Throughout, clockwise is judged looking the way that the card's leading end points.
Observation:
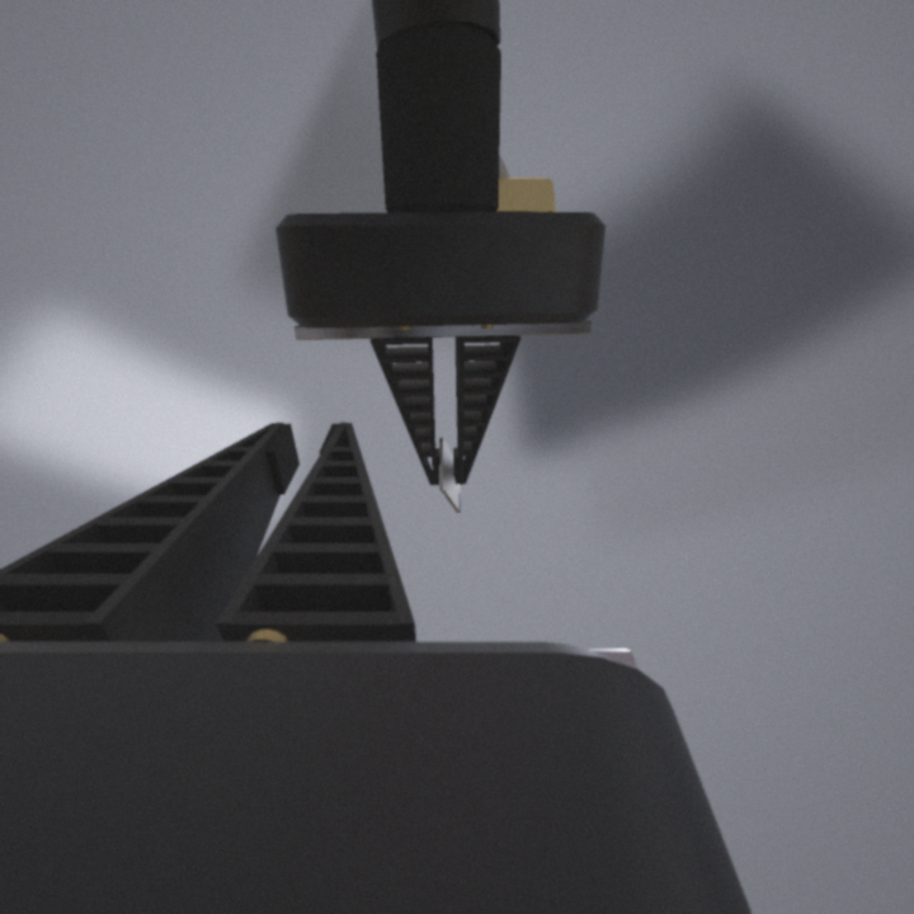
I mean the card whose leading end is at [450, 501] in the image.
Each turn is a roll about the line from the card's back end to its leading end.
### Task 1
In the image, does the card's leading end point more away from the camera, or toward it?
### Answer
Toward
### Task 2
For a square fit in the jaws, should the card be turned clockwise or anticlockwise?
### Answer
Anticlockwise
